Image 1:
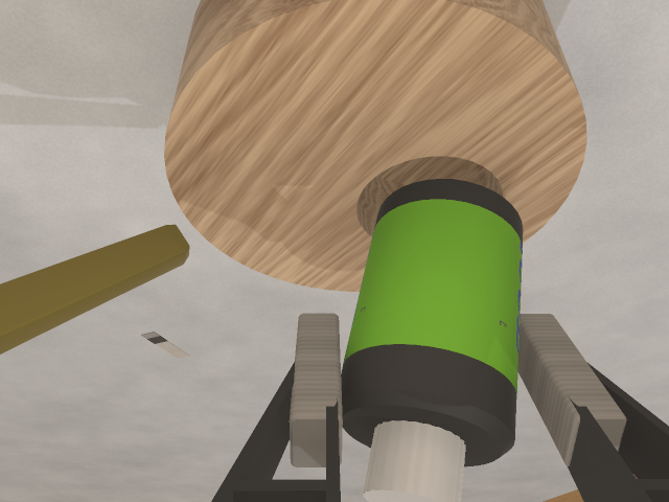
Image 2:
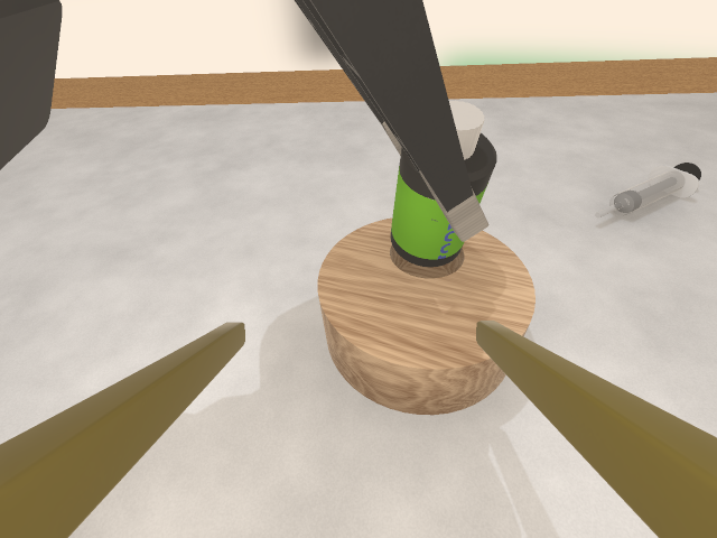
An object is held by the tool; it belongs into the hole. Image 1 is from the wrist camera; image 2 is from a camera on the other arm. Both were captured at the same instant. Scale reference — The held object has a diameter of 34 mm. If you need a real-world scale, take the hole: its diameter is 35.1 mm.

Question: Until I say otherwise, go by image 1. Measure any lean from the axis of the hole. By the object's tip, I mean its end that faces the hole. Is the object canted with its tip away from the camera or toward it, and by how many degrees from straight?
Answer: Tip away from the camera, 3°
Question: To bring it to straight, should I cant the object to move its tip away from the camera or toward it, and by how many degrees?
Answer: Tip toward the camera, 3°
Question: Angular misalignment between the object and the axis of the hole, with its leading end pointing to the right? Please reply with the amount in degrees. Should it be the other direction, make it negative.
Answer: 13
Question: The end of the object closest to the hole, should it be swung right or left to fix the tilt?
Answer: It should be swung left.
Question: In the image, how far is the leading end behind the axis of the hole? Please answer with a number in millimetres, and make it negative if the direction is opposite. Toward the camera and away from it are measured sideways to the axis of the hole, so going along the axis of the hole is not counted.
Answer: 2.0
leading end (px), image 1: (448, 222)
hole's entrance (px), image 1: (428, 207)
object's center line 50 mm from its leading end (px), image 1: (421, 424)
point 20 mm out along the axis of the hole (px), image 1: (437, 277)
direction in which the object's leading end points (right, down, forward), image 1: [0.22, -0.79, 0.57]
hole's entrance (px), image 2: (426, 252)
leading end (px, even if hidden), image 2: (425, 240)
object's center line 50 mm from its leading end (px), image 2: (448, 152)
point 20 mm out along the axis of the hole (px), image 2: (430, 217)
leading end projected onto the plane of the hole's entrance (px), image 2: (424, 246)
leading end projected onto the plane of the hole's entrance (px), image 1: (446, 210)
